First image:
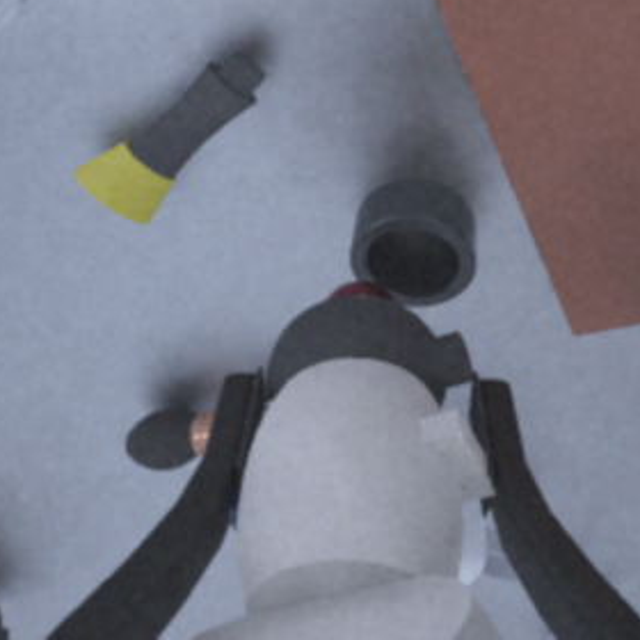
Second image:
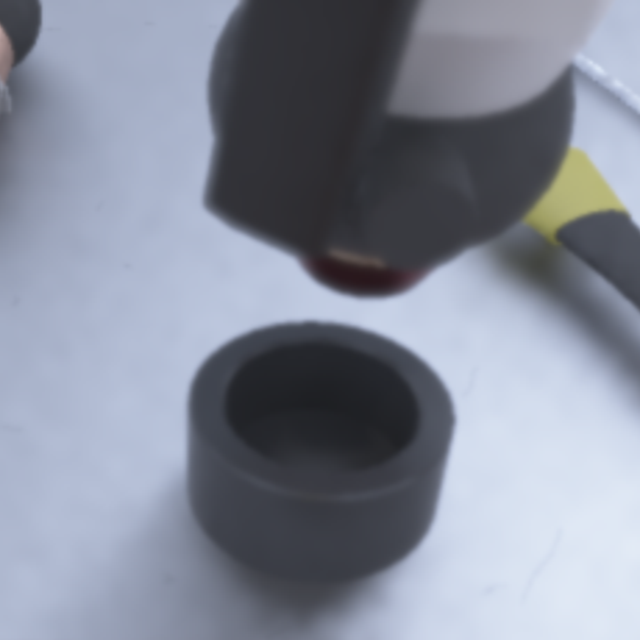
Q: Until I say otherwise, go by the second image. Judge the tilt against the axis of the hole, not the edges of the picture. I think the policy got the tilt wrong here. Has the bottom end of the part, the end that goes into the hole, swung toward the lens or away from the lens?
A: away
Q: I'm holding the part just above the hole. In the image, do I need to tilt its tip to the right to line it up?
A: Yes
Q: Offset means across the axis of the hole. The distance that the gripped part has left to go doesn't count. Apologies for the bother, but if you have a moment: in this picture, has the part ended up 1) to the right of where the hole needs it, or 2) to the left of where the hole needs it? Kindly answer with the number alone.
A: 1
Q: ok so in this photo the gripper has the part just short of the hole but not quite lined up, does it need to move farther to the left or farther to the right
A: farther to the left
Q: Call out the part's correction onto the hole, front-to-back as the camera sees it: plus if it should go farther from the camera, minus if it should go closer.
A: -9.2 mm
